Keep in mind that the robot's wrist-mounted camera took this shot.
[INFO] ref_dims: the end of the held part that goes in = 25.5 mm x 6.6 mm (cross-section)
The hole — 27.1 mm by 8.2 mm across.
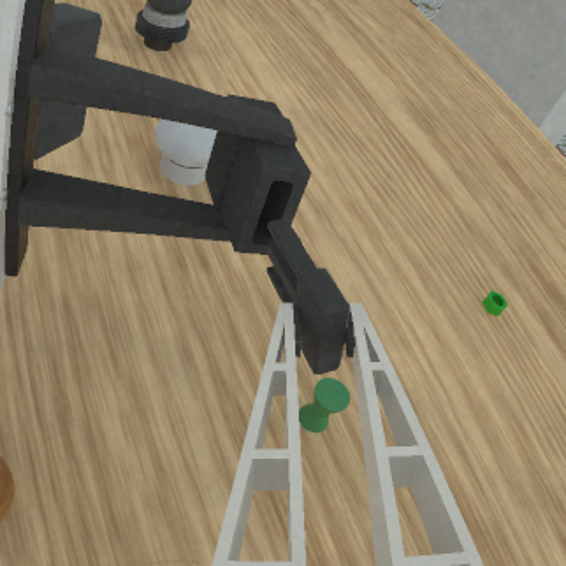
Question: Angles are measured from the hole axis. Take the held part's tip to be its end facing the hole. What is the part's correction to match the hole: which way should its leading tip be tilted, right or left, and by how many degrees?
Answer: Right, 5 degrees

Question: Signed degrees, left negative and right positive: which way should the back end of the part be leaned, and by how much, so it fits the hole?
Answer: -5°

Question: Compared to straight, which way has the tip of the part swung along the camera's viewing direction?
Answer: Toward the camera

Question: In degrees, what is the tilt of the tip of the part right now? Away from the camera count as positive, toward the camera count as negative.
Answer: -4°

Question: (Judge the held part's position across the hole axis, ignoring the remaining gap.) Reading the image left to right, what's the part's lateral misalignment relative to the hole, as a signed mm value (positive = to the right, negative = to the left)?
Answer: -3.2 mm

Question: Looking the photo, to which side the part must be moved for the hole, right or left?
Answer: Right

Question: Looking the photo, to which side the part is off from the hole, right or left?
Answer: Left

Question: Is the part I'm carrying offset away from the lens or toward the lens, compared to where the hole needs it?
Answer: It's offset away from the lens.

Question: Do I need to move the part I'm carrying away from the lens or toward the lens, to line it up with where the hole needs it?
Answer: I need to move it toward the lens.

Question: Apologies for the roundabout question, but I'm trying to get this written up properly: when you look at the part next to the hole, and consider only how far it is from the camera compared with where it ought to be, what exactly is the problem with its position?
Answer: It's too far from the camera

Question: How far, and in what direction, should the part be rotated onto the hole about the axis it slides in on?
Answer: 17 degrees clockwise
